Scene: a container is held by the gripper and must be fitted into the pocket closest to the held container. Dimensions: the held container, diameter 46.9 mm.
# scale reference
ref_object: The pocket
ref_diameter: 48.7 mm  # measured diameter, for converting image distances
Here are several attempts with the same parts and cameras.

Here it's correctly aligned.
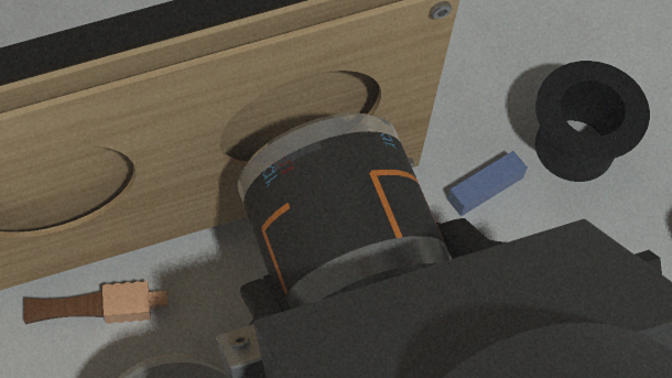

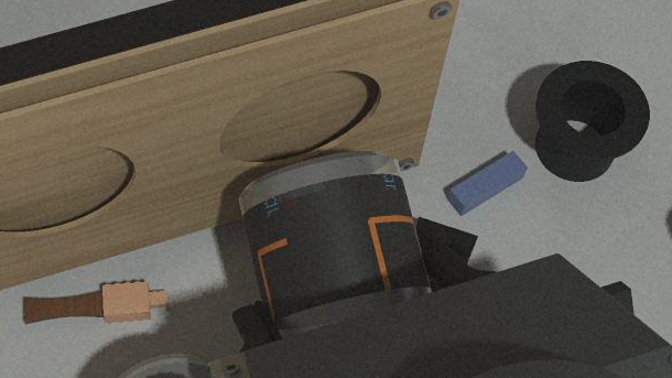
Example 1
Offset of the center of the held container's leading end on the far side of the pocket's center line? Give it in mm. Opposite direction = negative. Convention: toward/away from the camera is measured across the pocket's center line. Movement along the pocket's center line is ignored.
10
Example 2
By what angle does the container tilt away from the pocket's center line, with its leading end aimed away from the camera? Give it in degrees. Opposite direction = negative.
-12

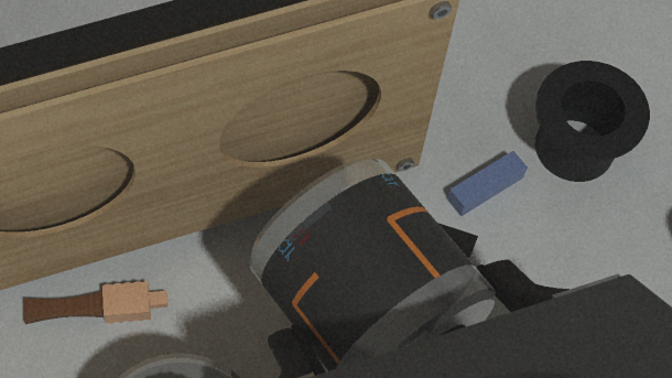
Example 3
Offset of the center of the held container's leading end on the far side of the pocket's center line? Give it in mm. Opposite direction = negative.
-2

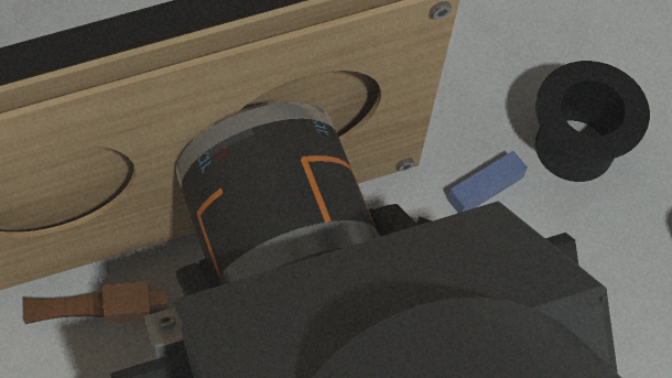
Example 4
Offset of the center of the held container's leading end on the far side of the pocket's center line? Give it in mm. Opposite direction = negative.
2
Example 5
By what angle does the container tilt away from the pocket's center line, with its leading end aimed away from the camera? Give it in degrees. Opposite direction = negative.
0

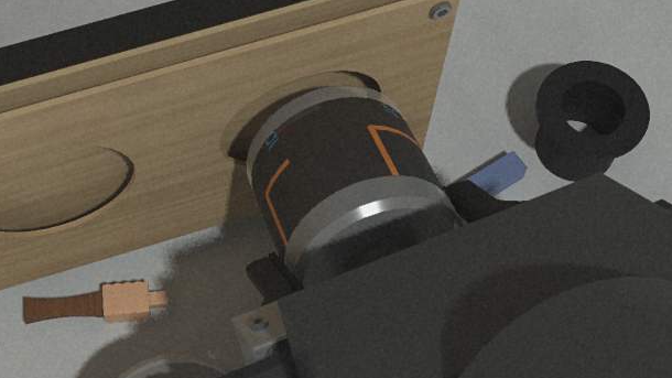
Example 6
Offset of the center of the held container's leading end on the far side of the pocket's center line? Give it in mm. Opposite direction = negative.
4
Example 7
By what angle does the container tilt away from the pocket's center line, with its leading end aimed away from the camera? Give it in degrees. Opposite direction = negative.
19

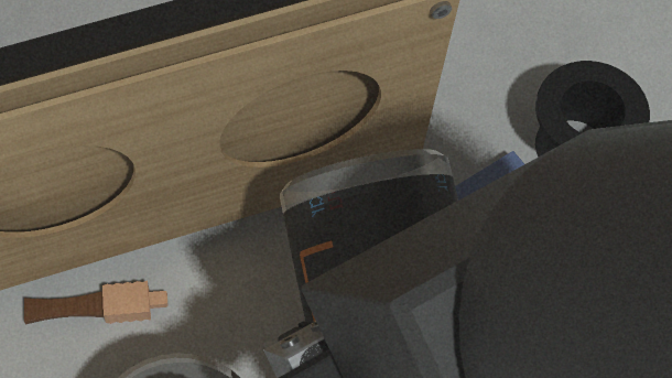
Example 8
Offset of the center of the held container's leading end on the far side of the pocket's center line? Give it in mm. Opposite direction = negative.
-4
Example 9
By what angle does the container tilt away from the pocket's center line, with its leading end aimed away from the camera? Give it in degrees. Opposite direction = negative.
-14

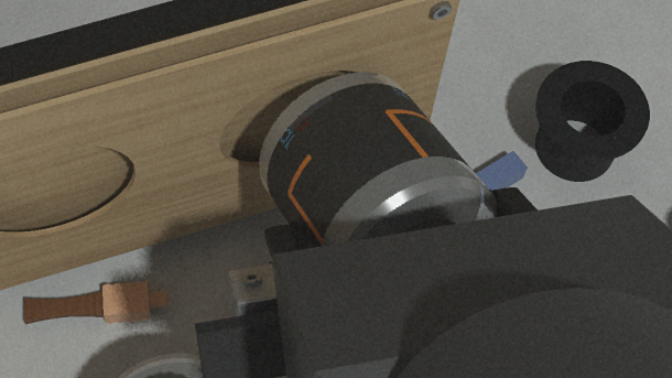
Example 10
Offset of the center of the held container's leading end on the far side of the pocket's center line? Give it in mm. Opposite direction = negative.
-3
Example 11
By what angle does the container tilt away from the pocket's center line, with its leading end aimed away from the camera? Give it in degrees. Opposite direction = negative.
17

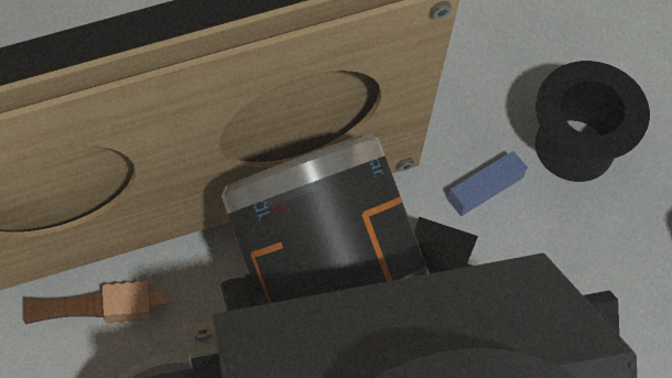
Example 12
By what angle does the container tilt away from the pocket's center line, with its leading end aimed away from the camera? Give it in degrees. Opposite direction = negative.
-24
